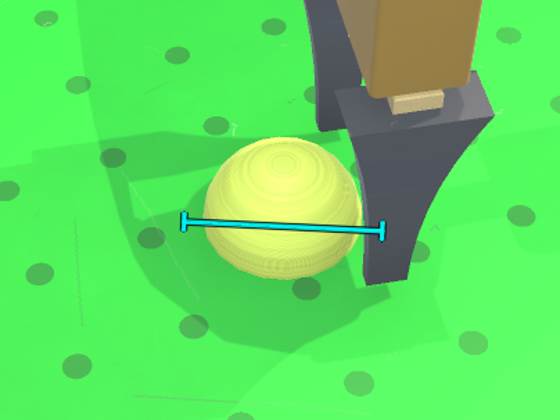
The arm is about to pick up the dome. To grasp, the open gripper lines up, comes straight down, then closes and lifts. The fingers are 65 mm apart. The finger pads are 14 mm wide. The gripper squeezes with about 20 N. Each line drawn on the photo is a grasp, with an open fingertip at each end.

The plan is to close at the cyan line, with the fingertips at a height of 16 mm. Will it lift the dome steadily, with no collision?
No.
